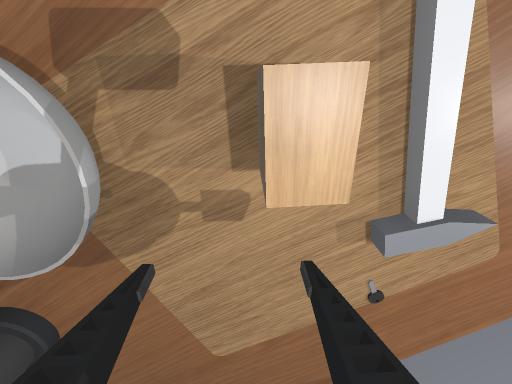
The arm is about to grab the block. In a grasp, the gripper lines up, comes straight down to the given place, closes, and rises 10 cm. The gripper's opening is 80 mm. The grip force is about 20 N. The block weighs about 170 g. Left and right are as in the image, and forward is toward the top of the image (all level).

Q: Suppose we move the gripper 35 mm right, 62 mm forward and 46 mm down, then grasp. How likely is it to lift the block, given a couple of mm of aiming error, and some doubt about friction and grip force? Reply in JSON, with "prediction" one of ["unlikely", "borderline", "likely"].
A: {"prediction": "likely"}
